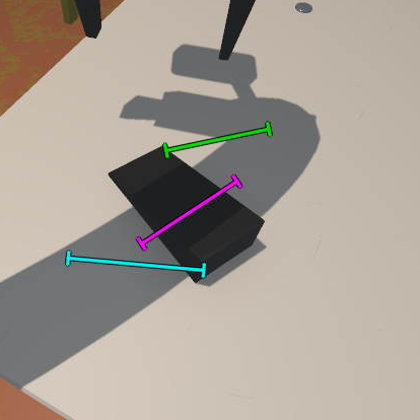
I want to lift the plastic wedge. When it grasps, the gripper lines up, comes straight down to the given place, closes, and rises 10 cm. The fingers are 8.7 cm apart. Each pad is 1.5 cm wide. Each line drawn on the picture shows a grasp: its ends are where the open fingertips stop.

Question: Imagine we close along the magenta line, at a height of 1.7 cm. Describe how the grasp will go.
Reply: It's held firmly, and lifts cleanly.
